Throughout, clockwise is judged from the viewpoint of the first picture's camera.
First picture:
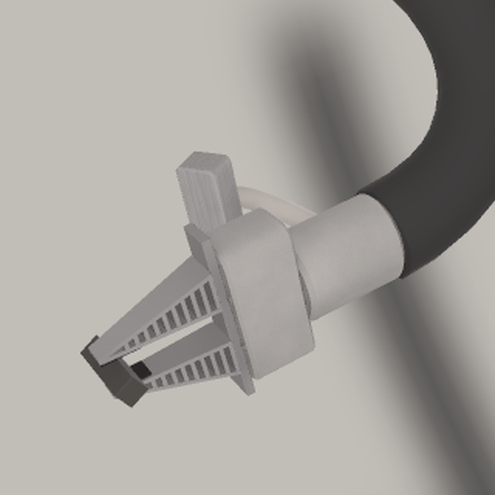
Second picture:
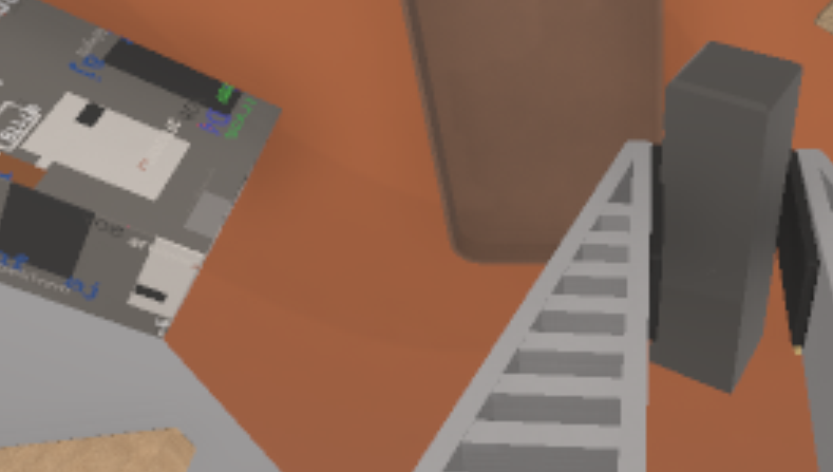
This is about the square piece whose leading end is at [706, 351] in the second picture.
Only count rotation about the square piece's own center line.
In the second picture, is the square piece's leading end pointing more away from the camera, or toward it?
away
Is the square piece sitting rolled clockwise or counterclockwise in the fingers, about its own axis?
counterclockwise
